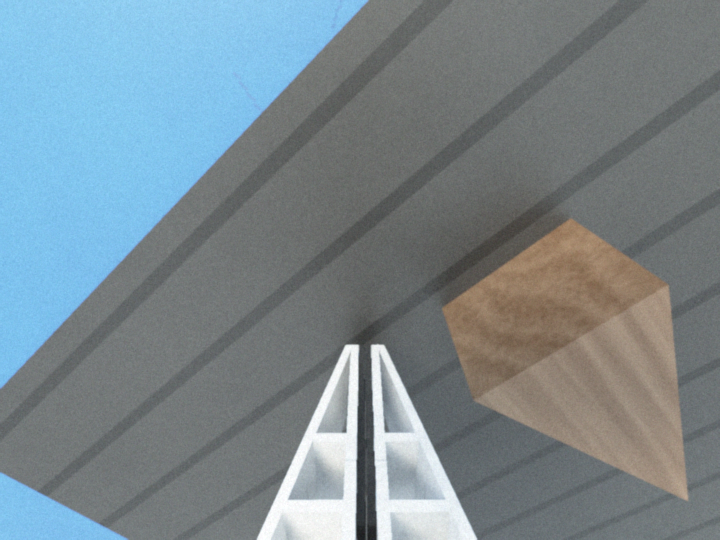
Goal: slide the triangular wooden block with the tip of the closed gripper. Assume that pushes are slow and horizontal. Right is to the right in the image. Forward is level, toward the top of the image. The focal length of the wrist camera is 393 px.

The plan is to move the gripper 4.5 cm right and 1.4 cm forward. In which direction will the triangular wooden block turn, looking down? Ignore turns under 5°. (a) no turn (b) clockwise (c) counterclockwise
b

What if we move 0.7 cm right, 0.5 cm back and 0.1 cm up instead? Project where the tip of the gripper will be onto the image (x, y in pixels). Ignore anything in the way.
[393, 386]

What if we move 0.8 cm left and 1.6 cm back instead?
[336, 414]

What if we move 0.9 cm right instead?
[400, 368]
